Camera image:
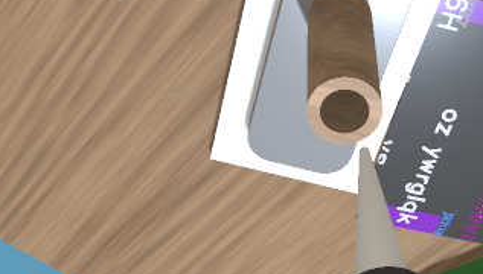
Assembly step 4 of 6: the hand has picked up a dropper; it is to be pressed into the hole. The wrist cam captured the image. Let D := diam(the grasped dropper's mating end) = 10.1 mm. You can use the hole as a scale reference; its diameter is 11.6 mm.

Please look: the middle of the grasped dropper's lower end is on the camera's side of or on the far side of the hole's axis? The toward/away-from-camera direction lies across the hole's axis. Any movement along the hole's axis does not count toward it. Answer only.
Camera's side

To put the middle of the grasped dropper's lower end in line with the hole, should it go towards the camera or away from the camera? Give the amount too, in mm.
Away, 6.3 mm

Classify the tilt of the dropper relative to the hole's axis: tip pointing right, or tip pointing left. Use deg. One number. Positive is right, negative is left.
-1.9

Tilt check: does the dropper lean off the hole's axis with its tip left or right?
Left

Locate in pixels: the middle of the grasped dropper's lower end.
(364,150)

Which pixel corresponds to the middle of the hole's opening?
(344,111)

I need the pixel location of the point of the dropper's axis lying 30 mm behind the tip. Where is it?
(377,251)

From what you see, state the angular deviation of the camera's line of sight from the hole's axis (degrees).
32.1°

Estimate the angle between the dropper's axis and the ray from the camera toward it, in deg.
35.9°

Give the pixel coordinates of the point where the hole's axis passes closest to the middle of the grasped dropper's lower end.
(348,176)

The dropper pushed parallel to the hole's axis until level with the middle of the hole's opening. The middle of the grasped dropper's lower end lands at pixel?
(359,86)
